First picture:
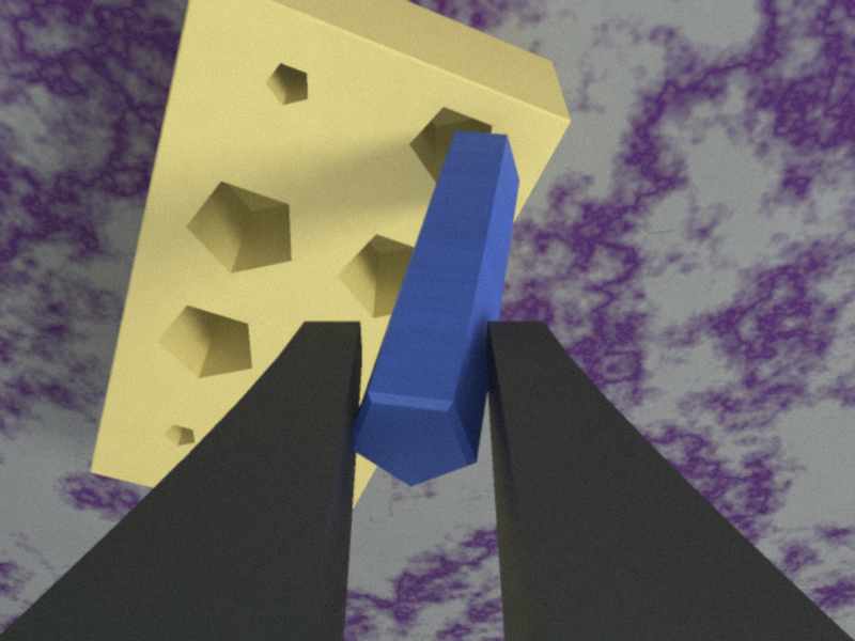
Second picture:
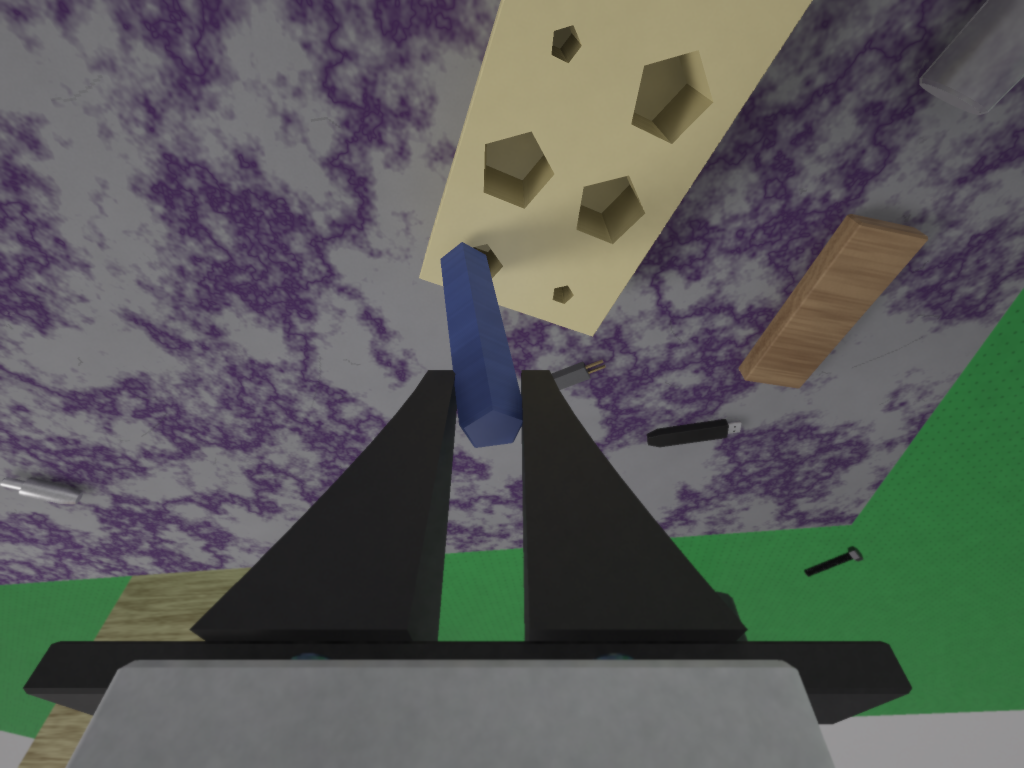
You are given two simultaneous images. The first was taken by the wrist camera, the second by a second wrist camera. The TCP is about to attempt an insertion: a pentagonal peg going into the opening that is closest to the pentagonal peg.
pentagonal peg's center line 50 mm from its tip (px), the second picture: (482, 368)
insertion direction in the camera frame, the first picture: [0.01, -0.62, 0.78]
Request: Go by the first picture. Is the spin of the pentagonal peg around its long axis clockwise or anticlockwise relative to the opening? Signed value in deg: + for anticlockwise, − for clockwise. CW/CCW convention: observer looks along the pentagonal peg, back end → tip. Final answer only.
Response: 22
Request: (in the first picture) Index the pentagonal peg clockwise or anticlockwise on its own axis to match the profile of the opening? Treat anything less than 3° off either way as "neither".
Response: clockwise
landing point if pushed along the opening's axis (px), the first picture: (479, 157)
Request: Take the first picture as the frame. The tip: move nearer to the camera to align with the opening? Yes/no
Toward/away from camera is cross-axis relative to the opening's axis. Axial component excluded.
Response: yes
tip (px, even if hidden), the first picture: (480, 163)
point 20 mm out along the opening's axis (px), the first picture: (456, 204)
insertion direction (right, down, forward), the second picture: [-0.01, -0.68, 0.73]
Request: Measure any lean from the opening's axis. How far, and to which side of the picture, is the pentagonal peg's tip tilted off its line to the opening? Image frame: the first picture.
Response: 9° to the right
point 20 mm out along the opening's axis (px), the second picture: (476, 298)
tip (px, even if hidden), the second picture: (463, 262)
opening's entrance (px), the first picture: (453, 147)
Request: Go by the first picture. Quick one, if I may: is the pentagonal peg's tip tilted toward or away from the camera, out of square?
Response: Away
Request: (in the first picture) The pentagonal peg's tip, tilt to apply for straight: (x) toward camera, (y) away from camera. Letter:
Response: x
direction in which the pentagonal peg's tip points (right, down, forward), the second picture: [-0.17, -0.70, 0.69]
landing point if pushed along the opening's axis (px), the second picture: (464, 259)
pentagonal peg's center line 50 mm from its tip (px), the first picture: (437, 332)
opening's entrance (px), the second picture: (479, 264)
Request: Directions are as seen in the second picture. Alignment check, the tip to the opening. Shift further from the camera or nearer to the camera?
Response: further
